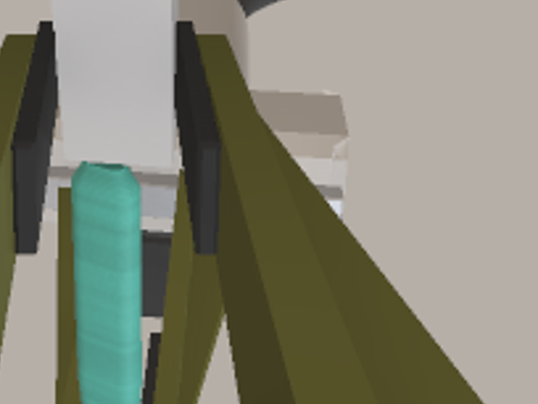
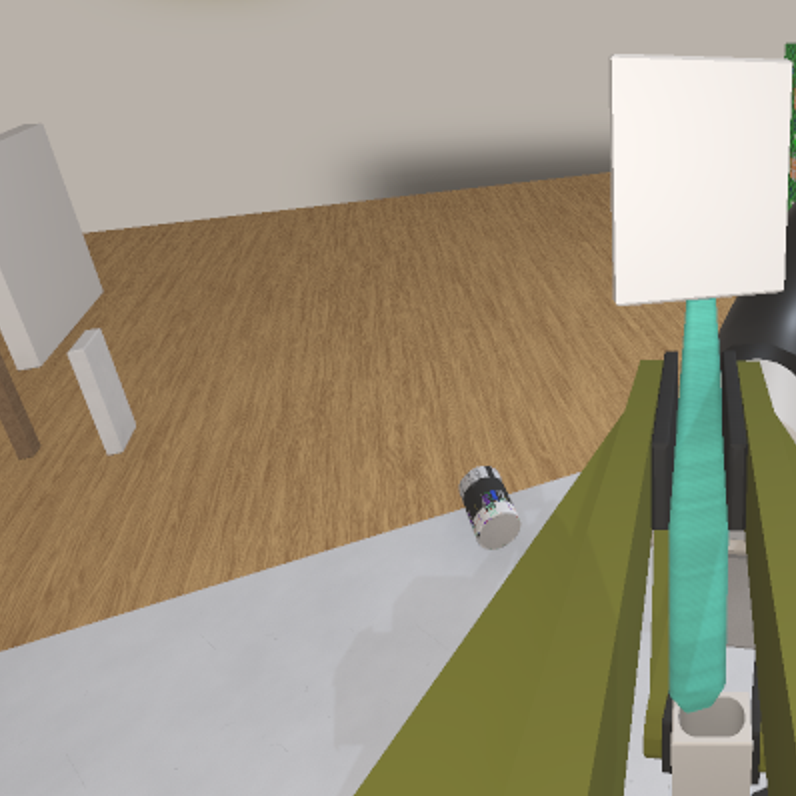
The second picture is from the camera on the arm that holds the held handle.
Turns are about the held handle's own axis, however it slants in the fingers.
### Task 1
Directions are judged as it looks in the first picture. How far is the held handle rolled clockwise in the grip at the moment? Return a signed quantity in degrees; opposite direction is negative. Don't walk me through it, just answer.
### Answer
18
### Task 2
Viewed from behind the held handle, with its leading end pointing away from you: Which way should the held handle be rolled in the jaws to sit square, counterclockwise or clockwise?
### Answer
Clockwise
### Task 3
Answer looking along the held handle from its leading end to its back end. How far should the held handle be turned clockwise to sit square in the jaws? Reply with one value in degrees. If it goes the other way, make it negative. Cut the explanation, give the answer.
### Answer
-18
